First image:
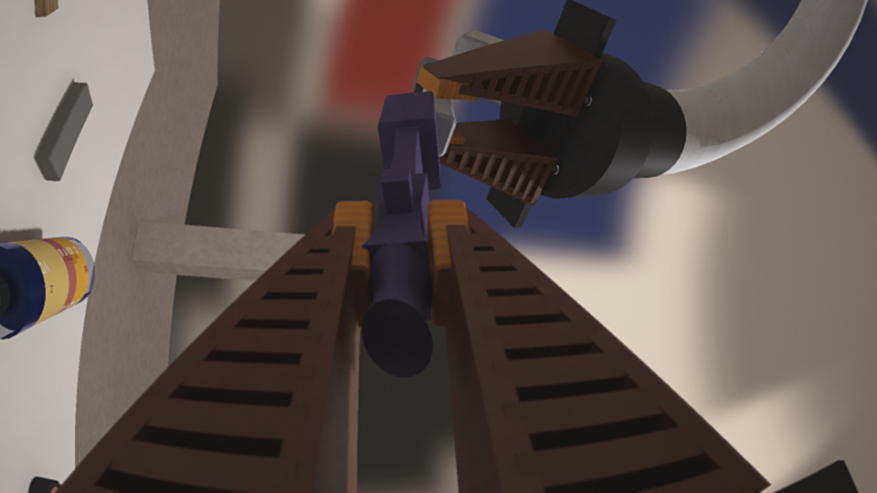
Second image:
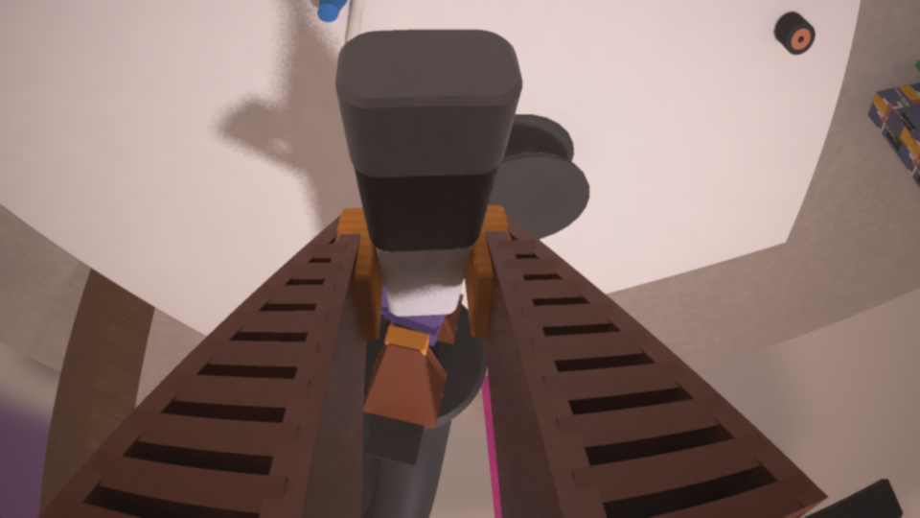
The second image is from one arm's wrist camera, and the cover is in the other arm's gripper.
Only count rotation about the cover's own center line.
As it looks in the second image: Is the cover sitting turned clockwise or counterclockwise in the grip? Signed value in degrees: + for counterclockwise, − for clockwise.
-7
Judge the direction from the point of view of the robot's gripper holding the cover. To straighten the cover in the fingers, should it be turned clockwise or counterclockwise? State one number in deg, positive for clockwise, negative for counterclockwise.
+7
